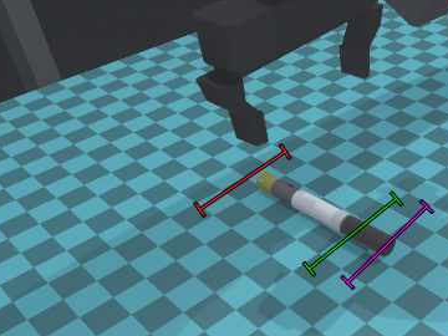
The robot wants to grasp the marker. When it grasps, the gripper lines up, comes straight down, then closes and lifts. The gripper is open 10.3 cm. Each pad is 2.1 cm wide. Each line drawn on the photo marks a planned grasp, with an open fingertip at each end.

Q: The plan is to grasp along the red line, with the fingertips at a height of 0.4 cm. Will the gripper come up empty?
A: Yes.
